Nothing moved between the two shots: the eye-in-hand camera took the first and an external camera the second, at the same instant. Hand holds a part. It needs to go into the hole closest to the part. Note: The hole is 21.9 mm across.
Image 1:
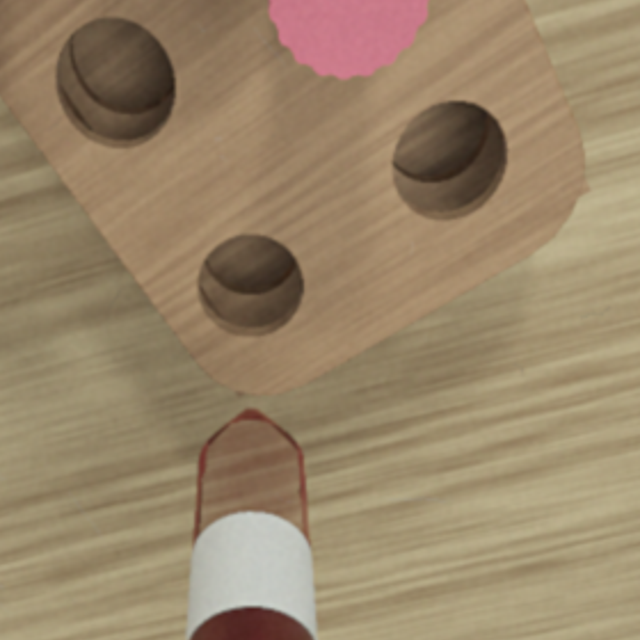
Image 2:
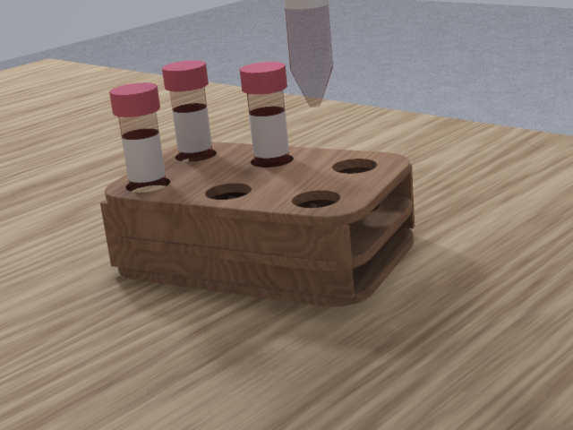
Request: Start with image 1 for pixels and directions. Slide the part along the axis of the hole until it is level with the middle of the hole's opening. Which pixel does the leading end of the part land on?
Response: x=251, y=312
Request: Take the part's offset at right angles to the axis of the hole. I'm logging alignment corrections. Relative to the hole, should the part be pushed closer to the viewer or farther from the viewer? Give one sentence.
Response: It should be pushed closer to the viewer.
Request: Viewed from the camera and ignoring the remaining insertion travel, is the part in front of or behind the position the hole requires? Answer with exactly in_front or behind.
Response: behind
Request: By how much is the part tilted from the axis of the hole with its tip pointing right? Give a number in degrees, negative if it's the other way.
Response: 0.0
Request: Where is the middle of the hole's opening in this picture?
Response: x=250, y=287
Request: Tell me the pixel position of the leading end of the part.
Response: x=251, y=418
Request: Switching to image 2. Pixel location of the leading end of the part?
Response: x=314, y=106
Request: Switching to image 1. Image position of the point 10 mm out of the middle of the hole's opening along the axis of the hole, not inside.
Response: x=250, y=308
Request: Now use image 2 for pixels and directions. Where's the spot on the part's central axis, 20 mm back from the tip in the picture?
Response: x=311, y=59
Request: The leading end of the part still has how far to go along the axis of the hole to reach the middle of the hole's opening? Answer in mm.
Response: 43.7 mm
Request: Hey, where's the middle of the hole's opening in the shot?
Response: x=316, y=198
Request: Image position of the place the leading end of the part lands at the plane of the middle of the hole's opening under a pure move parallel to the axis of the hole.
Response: x=322, y=201
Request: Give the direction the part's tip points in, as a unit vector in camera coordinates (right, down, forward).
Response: [0.09, 0.93, 0.37]
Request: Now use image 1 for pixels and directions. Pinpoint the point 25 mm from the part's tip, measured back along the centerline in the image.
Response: x=251, y=497
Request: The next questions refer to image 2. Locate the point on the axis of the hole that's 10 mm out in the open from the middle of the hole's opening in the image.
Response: x=314, y=177
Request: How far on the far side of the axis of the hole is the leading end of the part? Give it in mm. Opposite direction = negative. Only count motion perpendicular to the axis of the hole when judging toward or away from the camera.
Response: -4.5
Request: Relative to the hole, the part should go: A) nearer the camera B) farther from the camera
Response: B
